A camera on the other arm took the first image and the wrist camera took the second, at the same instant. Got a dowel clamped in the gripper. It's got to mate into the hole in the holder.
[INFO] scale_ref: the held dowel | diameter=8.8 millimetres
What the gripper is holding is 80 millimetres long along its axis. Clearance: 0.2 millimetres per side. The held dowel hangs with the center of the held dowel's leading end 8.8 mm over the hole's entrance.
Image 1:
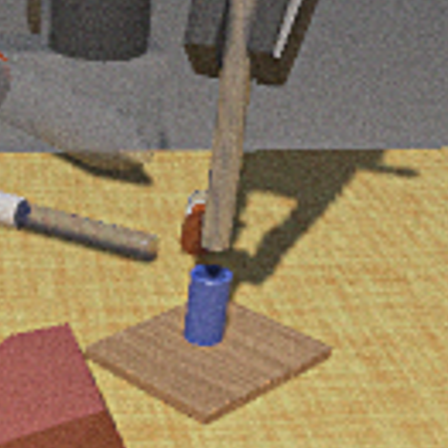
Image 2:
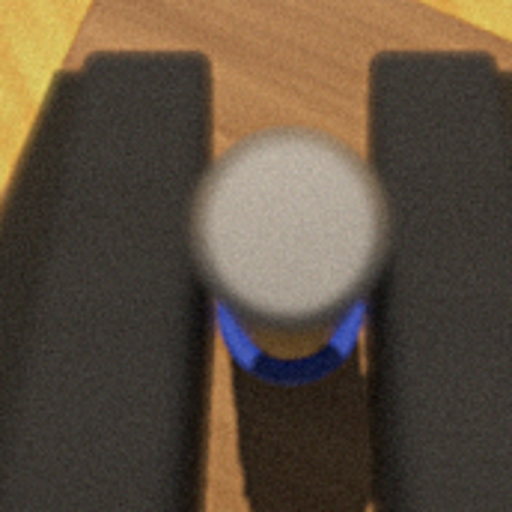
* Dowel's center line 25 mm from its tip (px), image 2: [289, 288]
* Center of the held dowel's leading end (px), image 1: [214, 246]
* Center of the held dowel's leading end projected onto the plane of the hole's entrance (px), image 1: [211, 272]
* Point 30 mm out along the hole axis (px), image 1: [223, 180]
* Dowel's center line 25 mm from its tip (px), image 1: [224, 167]

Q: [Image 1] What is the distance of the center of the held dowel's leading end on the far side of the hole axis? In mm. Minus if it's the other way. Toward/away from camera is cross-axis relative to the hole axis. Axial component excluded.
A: 0.0
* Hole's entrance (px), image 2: [290, 306]
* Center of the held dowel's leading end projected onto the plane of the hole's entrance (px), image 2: [289, 307]

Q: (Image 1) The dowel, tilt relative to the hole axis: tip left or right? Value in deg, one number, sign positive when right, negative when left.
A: 0
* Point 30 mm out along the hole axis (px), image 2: [290, 290]
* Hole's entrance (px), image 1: [211, 272]
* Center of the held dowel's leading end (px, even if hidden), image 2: [289, 303]

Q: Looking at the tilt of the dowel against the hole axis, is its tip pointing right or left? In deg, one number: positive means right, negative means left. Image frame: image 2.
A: 0
